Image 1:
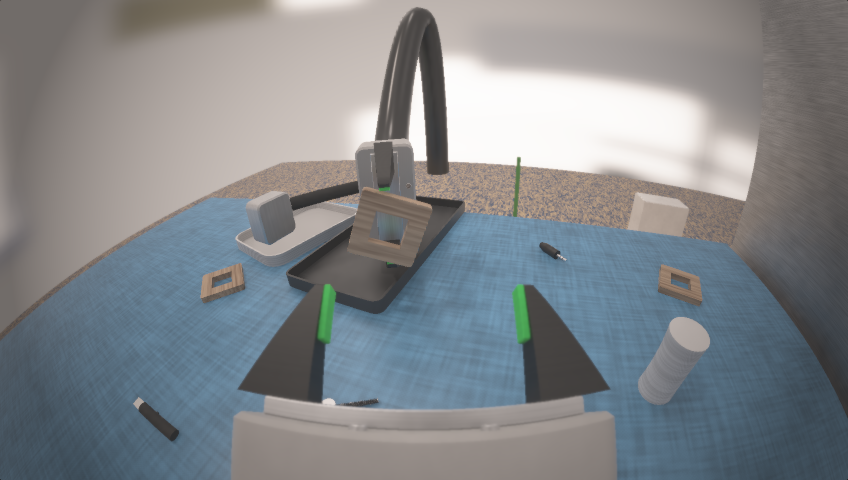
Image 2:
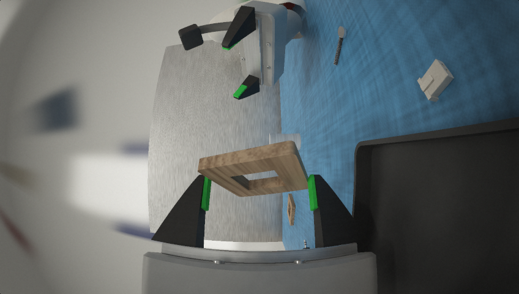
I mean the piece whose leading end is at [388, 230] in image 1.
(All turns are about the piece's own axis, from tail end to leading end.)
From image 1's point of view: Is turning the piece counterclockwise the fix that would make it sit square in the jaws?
Yes
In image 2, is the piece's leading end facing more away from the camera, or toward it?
Away
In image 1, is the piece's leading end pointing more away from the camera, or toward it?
Toward
